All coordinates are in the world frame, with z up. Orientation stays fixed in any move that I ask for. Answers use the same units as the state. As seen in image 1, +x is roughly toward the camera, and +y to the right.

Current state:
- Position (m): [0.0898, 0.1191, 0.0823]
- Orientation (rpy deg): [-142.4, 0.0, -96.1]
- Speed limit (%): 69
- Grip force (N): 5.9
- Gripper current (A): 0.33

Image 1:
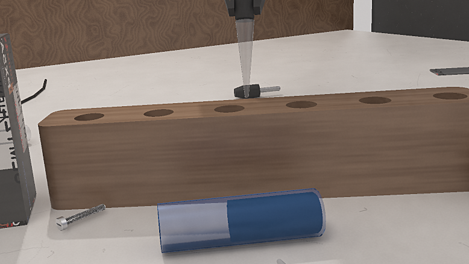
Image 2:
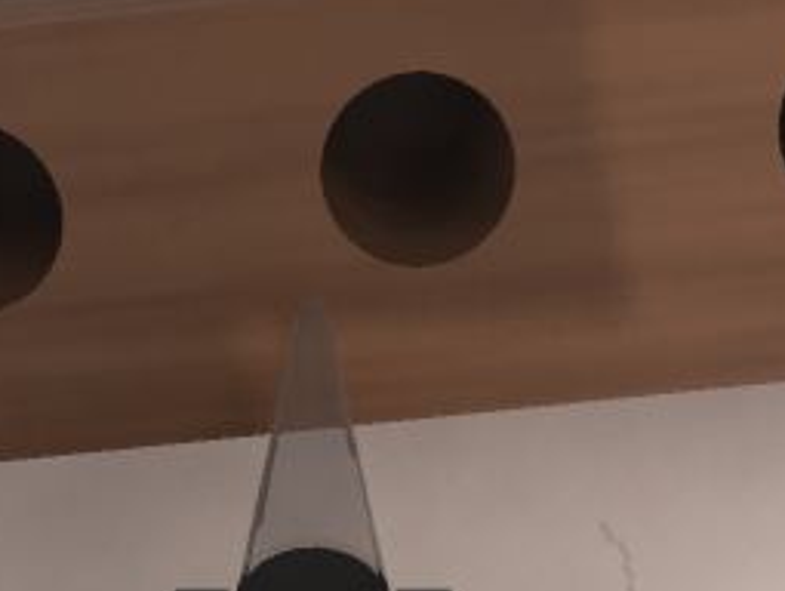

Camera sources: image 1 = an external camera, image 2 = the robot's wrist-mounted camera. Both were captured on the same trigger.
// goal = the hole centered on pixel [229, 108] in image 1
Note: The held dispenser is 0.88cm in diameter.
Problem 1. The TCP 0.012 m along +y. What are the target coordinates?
[0.0898, 0.1311, 0.0823]
